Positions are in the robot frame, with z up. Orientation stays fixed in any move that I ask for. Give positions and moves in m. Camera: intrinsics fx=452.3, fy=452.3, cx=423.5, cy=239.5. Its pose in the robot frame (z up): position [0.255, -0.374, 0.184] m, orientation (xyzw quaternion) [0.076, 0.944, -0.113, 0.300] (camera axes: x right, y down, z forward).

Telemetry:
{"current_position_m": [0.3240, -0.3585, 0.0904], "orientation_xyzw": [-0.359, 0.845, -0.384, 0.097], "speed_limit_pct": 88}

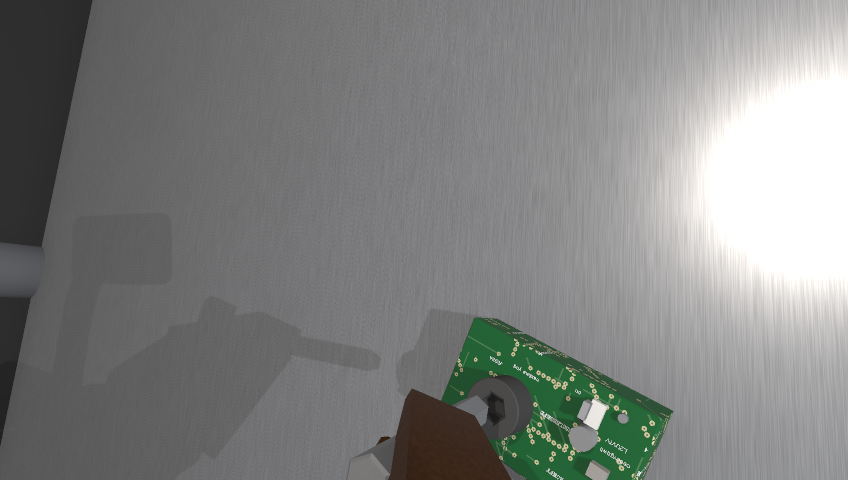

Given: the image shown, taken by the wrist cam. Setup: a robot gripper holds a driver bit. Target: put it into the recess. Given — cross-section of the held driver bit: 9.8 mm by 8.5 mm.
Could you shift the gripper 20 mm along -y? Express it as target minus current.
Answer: [0.0000, -0.0200, 0.0000]

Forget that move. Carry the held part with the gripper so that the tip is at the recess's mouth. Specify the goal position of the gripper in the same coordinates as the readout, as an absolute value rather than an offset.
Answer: [0.3263, -0.3574, 0.0752]
